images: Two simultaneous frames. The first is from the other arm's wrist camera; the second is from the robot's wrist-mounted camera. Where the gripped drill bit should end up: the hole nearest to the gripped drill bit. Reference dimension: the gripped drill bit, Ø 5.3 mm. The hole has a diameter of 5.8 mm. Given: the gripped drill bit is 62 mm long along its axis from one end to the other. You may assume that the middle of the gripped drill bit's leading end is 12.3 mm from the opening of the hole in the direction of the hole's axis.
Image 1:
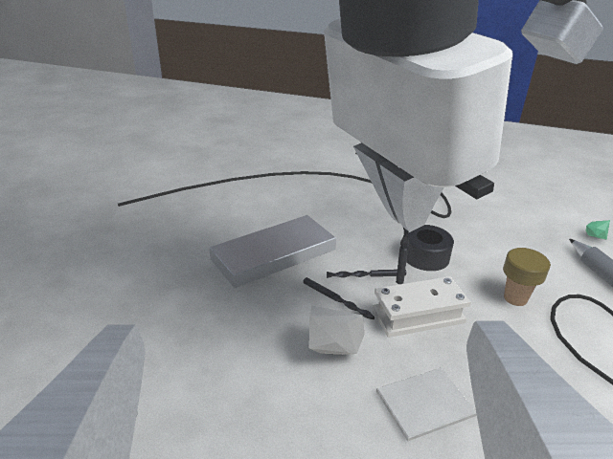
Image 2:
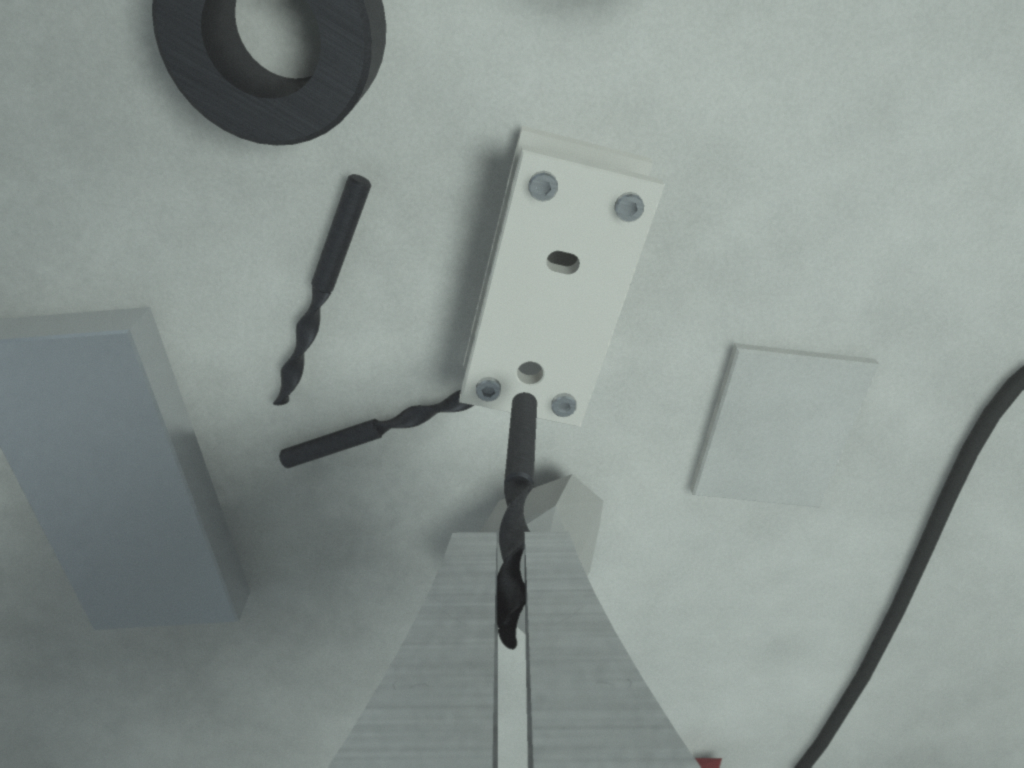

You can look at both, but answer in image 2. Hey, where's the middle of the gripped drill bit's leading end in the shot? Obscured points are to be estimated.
(524, 401)

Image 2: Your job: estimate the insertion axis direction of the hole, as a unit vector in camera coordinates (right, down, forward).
[0.00, -0.52, 0.86]

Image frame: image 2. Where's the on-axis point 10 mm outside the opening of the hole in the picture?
(530, 397)

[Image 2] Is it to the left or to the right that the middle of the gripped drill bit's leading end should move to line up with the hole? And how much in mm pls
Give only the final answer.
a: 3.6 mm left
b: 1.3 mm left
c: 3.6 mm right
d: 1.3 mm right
d

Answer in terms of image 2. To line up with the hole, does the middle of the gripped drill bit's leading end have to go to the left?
No

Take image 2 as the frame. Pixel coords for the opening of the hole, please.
(530, 373)

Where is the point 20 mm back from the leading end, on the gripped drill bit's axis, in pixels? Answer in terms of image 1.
(402, 257)

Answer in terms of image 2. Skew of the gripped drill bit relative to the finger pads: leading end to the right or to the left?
Right

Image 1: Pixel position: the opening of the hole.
(397, 298)

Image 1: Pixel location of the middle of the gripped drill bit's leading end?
(399, 282)

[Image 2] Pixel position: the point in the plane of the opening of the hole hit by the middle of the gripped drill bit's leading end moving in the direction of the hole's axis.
(524, 371)

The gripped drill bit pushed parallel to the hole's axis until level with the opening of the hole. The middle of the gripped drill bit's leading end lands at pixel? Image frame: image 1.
(397, 296)

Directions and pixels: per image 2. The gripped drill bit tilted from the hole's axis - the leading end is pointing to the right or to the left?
Right

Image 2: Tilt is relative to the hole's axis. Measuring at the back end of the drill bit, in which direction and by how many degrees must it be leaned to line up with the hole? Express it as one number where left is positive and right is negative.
-3°
